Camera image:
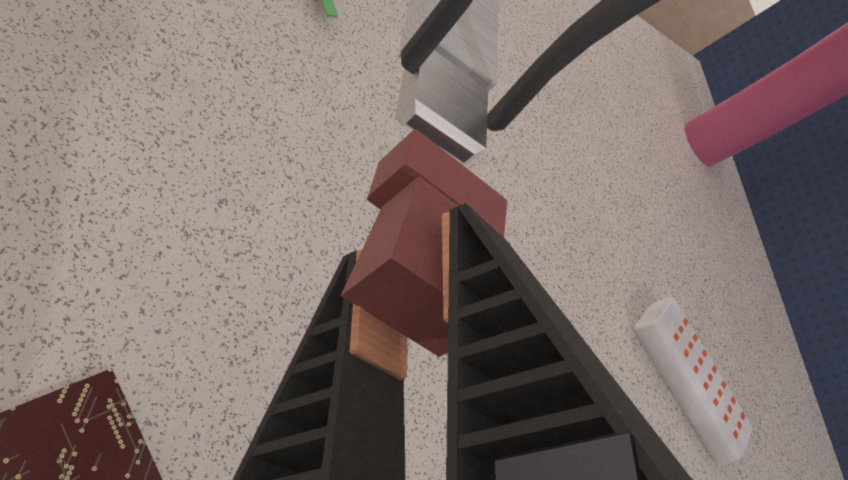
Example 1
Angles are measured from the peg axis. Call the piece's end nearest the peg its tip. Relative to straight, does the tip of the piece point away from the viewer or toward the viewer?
away

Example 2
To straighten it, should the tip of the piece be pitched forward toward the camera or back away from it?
The tip should be pitched forward toward the camera.

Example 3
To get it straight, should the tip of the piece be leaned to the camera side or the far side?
Lean it 3° to the camera side.

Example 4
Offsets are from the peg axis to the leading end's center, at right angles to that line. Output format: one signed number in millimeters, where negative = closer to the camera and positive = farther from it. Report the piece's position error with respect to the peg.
2

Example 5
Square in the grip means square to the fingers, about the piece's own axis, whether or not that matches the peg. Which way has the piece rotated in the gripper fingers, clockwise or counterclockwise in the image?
Counterclockwise

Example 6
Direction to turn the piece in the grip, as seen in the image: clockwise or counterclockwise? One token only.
clockwise

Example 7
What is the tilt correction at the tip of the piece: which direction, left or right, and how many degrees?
Left, 4°

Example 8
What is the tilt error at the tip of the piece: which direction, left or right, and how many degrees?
Right, 4°

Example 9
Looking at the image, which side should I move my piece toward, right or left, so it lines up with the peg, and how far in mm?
Left, 2 mm

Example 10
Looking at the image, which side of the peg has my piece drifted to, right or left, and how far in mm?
Right, 2 mm

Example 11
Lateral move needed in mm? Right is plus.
-2 mm
